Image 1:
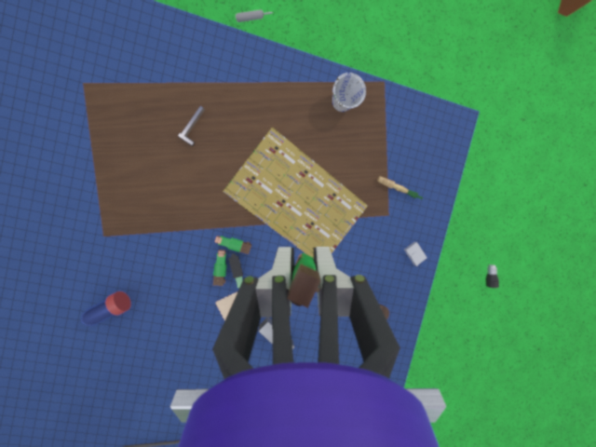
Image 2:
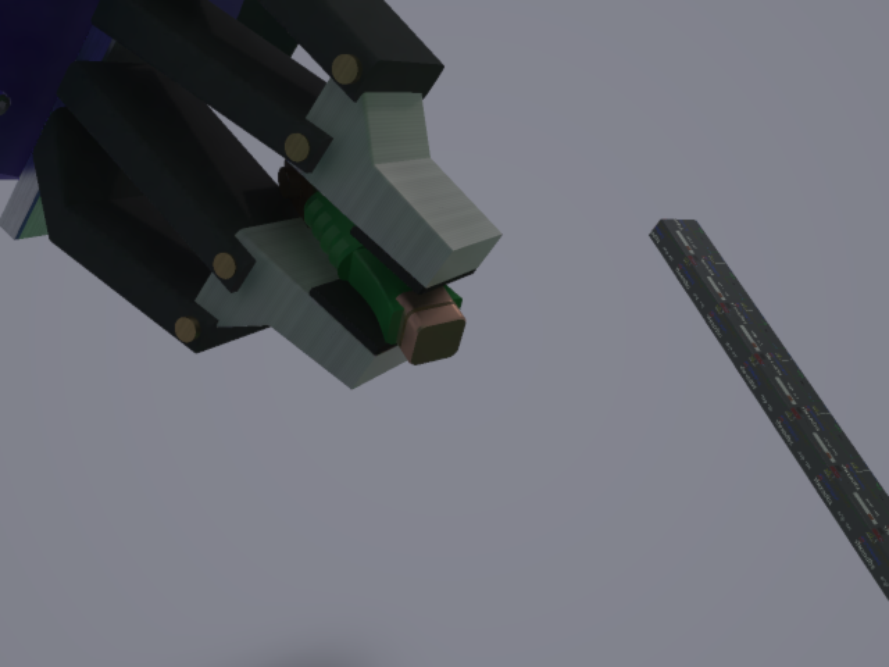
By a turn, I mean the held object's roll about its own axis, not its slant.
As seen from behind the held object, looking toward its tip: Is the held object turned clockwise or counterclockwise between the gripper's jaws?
Clockwise
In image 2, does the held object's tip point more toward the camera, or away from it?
Toward
